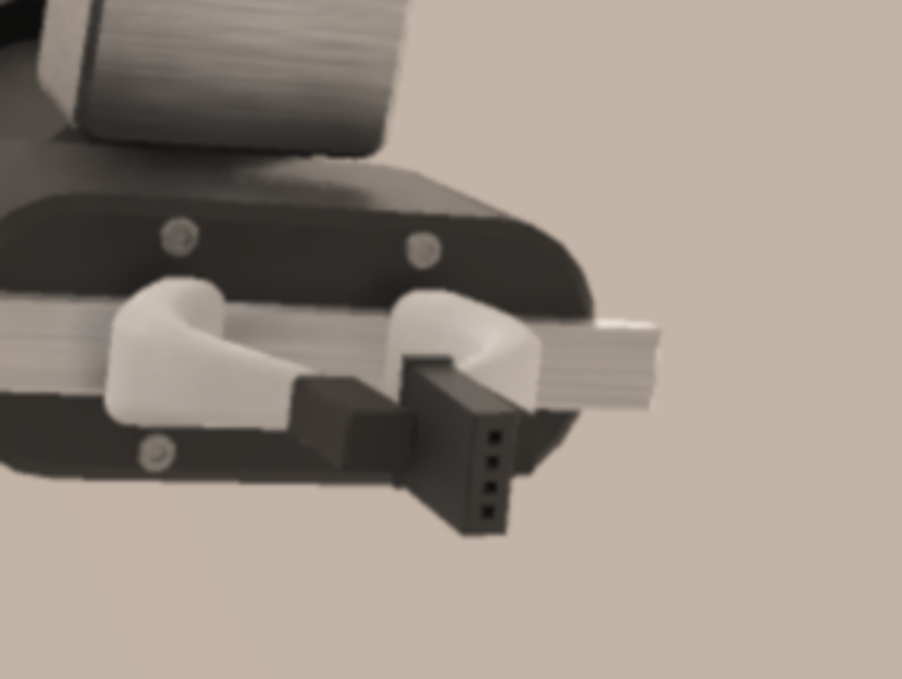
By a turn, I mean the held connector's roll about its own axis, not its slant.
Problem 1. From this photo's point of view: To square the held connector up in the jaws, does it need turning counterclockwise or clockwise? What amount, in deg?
3° clockwise
